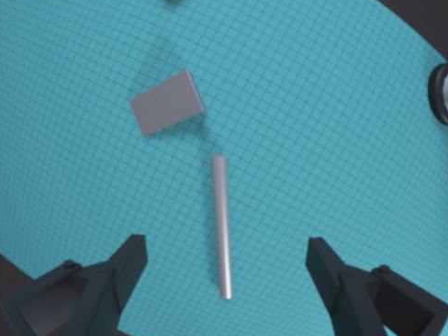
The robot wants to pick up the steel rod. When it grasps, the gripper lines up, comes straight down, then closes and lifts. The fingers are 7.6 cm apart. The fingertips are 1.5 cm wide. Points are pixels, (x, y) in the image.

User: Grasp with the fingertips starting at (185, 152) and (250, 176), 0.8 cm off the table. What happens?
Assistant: It swings in the fingers, since they grip too far from its center of mass.
